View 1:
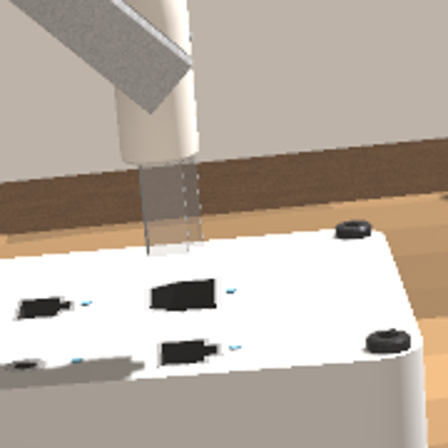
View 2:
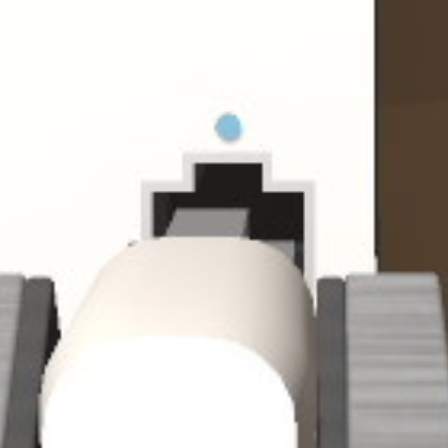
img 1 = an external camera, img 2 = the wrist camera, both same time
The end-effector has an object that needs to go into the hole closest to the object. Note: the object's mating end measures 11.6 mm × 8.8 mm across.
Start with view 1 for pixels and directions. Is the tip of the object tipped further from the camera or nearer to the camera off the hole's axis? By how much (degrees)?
further, 1°
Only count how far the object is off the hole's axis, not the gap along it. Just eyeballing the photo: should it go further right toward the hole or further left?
It should go further right.
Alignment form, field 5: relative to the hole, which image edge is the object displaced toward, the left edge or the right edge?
Left edge
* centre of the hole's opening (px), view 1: [182, 352]
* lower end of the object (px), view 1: [168, 246]
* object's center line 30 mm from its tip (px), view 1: [151, 59]
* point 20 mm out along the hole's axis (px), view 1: [172, 233]
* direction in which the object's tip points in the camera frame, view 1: [0.12, 0.93, 0.34]
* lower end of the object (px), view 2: [212, 289]
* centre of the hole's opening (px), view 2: [227, 236]
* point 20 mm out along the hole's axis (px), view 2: [210, 282]
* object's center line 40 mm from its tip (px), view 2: [173, 431]
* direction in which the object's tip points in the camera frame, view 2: [0.00, 0.10, 1.00]
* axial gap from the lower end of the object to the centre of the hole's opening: 18 mm
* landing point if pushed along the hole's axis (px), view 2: [227, 247]
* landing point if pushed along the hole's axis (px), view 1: [177, 353]
